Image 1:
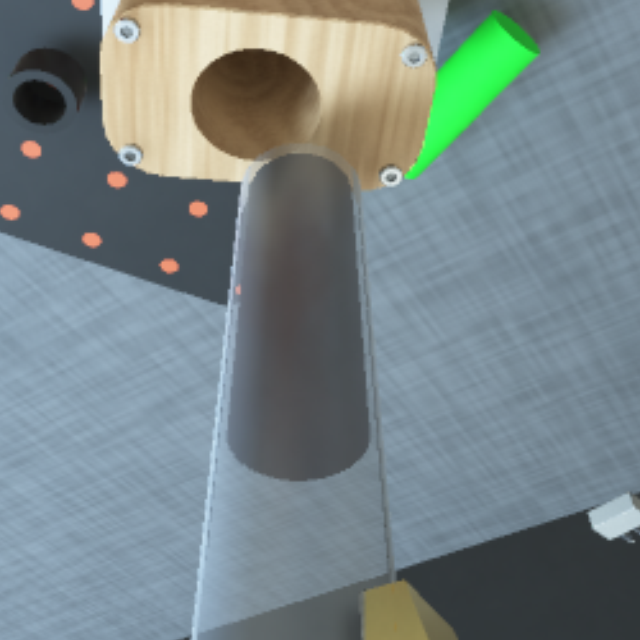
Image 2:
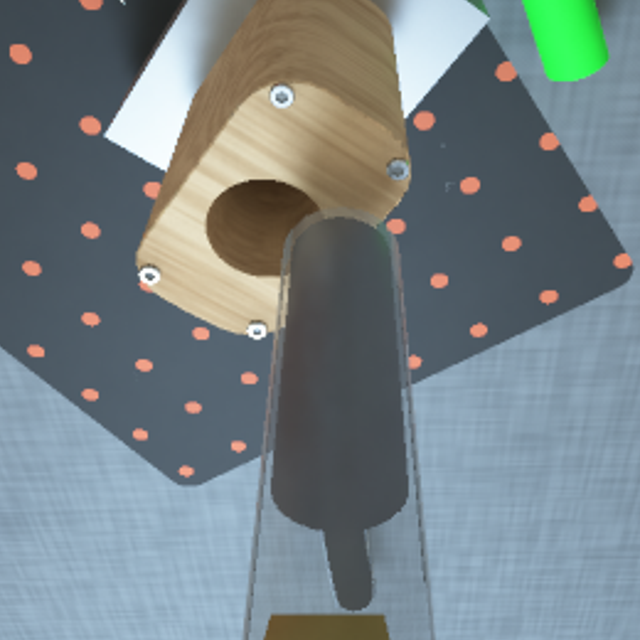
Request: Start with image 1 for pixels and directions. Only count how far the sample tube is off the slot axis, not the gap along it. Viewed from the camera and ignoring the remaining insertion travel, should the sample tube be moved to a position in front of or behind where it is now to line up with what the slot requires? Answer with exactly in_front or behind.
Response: in_front
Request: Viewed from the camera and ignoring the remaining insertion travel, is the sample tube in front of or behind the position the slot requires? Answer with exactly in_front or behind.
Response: behind
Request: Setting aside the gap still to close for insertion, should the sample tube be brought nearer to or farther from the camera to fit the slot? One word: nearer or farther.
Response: nearer
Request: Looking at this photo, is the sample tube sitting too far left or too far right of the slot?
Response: It's sitting too far right.
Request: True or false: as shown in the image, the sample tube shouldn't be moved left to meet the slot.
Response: False
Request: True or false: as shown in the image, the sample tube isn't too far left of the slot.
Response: True
